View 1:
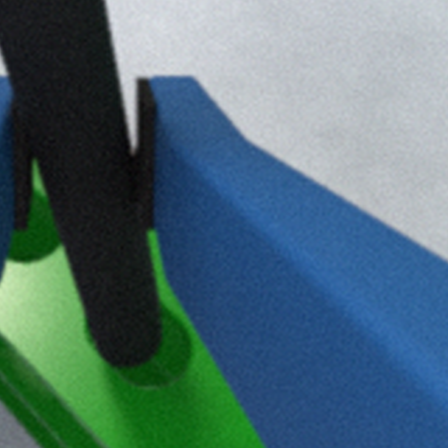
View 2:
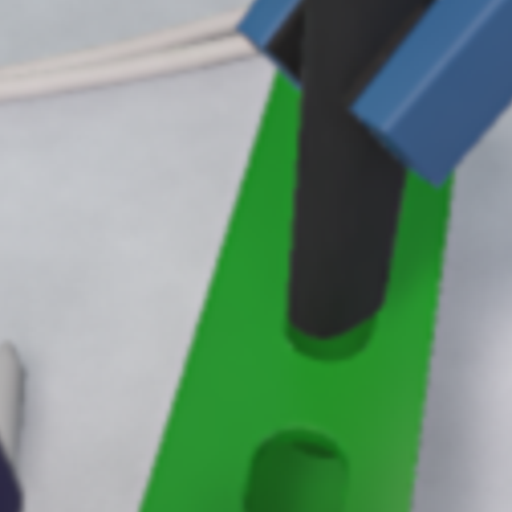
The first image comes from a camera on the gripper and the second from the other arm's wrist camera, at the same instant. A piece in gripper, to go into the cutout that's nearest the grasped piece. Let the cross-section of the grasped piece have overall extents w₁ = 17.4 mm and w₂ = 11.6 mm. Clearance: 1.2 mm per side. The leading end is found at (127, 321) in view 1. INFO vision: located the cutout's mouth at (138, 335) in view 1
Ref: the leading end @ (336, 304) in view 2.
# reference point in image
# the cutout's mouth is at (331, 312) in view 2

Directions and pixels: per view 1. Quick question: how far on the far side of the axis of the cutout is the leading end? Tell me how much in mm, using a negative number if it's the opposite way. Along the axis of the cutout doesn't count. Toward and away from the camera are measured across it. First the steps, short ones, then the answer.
View 1: leading end at (127, 321), cutout at (138, 335)
View 2: leading end at (336, 304), cutout at (331, 312)
Let g be the gap along the axis, d the offset away from view 1's camera, and s the offset to the right in view 1
s ≈ -1.7 mm
In view 1 it looks 2.3 mm out along the axis: 0.45 g + 0.89 d + 0.01 s = 2.3
In view 2 it looks 1.3 mm out along the axis: 0.66 g - 0.49 d + 0.56 s = 1.3
Solving: g = 3.9 mm, d = 0.6 mm
So: +0.6
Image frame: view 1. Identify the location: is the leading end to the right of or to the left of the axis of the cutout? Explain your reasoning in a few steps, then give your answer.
Leading end at (127, 321), cutout at (138, 335)
Gap along the axis ≈ 3.9 mm
Pushed straight in, it lands at (128, 332)
Its miss has a component of 9.9 px to the left
Scale that way ≈ 5.77 px/mm
Offset = 9.9 / 5.77 = 1.7 mm
So: left
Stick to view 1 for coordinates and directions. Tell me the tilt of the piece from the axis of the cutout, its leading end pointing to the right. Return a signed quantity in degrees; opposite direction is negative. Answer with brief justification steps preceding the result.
Leading end at (127, 321)
50 mm back along its center line: (82, 140)
If it were straight, that would be at (115, 136)
The difference has a component of 32.5 px to the left
At about 7.82 px/mm, that's 32.5 / 7.82 = 4.2 mm
Its rear end leans asin(4.2 / 50) = 5° that way, so its leading end points to the right
So: +5
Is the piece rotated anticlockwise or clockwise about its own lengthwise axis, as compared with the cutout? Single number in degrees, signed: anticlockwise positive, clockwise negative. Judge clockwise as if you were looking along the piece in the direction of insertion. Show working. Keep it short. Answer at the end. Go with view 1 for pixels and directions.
Across its leading end, its midline runs from (97, 323) to (157, 319)
Matched to the cutout, that would run from (105, 342) to (149, 301)
So it's rolled about 42° clockwise
So: -42
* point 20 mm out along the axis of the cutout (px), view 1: (135, 276)
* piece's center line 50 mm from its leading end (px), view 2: (365, 57)
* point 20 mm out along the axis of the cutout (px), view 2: (333, 224)
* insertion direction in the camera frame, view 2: [-0.01, 0.66, 0.75]
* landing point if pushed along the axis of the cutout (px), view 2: (335, 320)
